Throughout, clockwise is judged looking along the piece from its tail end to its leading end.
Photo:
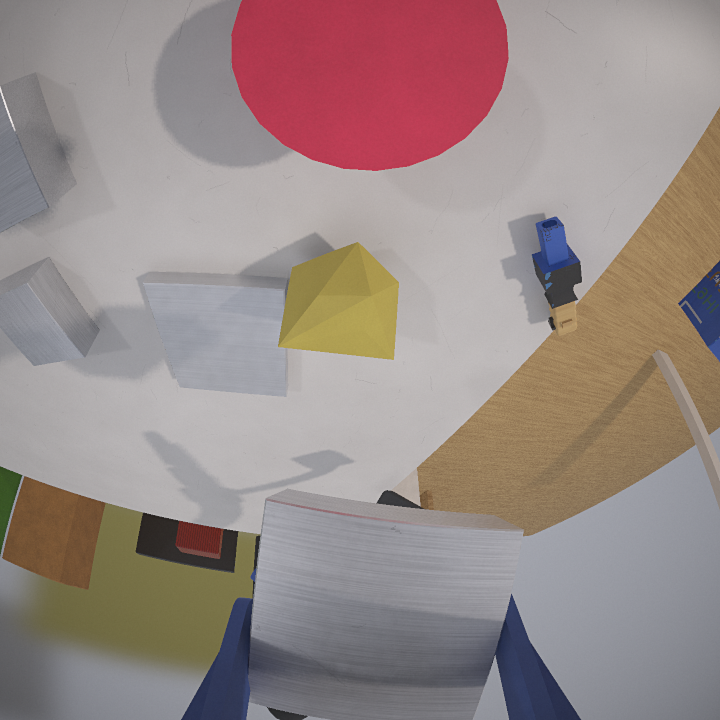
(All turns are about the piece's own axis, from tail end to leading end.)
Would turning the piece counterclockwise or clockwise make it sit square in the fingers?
Counterclockwise
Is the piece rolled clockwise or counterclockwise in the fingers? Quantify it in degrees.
Clockwise, 10.3 degrees
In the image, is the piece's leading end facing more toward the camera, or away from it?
Away
